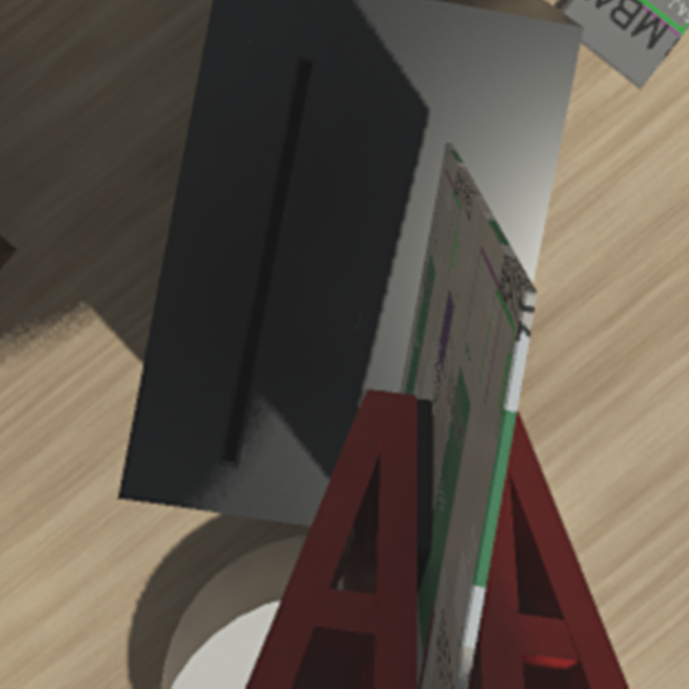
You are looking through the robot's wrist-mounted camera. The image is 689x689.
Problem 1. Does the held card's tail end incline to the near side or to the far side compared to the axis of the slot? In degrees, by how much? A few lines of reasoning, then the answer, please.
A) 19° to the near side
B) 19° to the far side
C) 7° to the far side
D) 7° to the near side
Tip at (410, 353)
50 mm back along its center line: (430, 498)
If it were straight, that would be at (459, 560)
The difference has a component of 63.1 px to the near side
At about 10.55 px/mm, that's 63.1 / 10.55 = 6.0 mm
Its tail end leans asin(6.0 / 50) = 7° that way, so its tip points to the far side
Final answer: D

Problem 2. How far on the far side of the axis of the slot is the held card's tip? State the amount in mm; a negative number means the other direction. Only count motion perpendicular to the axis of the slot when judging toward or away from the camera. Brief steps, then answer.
Tip at (410, 353), slot at (267, 263)
Gap along the axis ≈ 9.7 mm
Pushed straight in, it lands at (404, 325)
Its miss has a component of 80.1 px to the far side
Scale that way ≈ 7.35 px/mm
Offset = 80.1 / 7.35 = 10.9 mm
Final answer: 10.9

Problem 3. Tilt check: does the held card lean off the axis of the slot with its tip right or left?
right

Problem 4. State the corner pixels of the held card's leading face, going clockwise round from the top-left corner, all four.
(443, 152), (450, 154), (376, 557), (369, 556)

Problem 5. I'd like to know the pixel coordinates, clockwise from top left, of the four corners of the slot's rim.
(299, 66), (311, 68), (236, 459), (223, 457)

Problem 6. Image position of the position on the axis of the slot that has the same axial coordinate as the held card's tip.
(266, 288)
